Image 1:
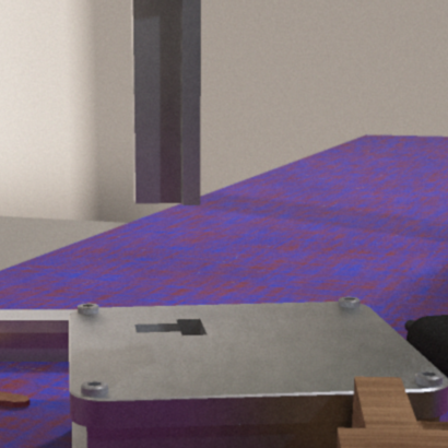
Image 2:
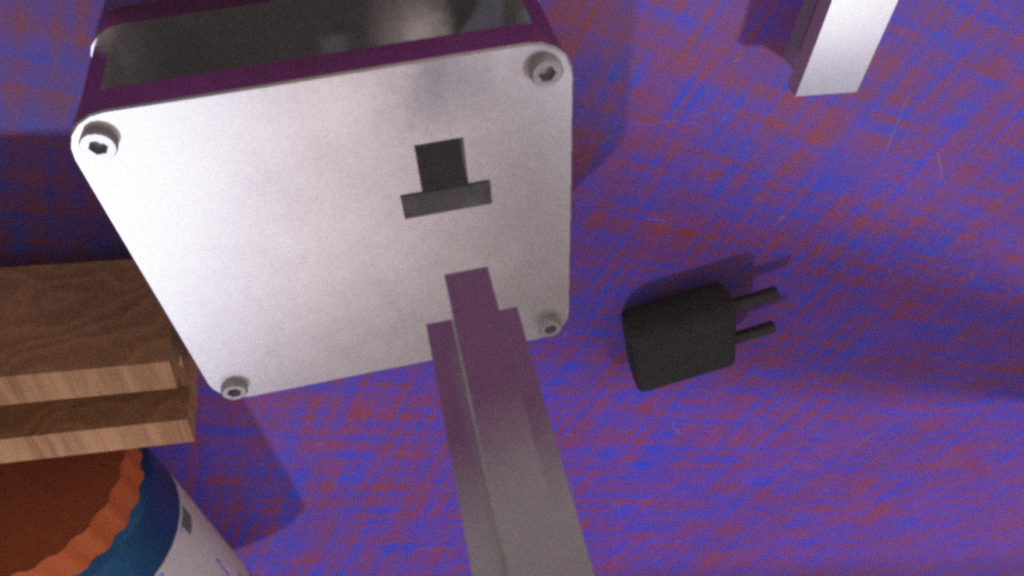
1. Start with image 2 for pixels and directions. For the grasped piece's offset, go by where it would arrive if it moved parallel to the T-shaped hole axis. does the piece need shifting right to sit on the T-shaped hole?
yes
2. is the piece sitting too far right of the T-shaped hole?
no
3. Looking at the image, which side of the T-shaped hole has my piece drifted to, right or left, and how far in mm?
Left, 0.6 mm
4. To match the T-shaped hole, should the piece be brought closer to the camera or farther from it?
Farther
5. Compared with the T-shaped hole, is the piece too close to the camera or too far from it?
Too close
